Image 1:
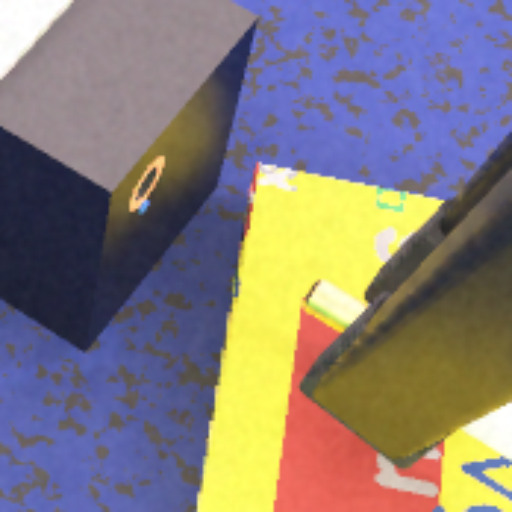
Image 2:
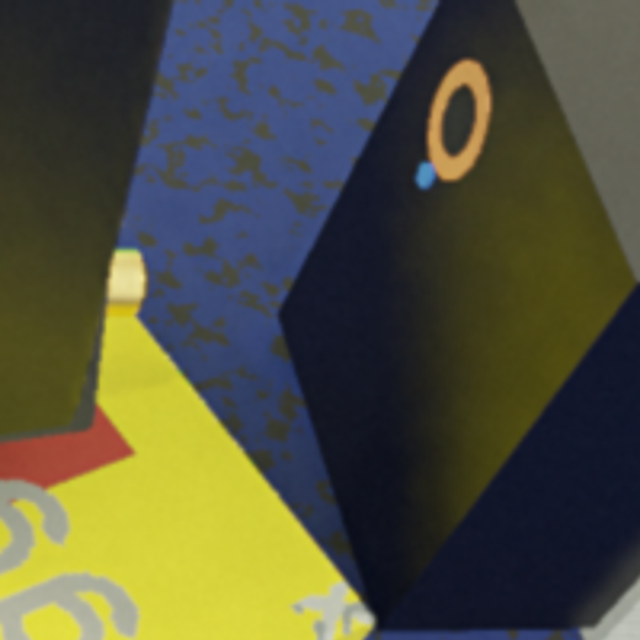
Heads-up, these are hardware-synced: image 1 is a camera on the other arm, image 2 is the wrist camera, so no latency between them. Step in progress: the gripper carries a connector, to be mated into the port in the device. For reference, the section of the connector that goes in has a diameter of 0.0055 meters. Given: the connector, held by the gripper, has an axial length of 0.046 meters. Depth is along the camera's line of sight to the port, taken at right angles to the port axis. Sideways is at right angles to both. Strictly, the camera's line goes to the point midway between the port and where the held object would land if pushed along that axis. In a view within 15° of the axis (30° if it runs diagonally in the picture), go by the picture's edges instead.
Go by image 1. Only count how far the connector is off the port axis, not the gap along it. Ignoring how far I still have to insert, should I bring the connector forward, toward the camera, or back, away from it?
I should bring it forward.

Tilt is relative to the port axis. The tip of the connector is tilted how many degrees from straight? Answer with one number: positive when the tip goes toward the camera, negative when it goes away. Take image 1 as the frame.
+2°

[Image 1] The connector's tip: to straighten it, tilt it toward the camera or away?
Away, by 2°.

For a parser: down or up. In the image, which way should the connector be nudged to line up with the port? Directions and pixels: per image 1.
up

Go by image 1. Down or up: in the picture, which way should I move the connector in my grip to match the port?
up
